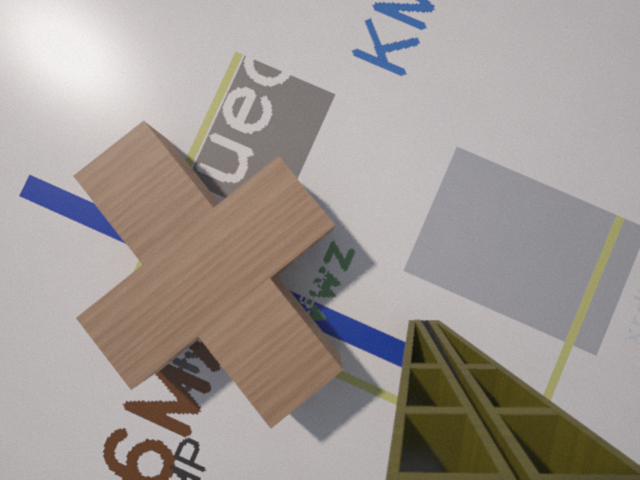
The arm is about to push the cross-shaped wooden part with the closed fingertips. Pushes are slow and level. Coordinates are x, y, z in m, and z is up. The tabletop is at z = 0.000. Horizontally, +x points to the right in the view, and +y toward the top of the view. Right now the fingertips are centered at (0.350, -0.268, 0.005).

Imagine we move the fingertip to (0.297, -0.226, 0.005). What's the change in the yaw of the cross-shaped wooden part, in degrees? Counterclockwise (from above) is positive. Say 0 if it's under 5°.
20

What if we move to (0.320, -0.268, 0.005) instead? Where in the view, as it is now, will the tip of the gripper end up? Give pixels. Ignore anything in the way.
(327, 346)

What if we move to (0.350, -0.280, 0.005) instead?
(422, 385)
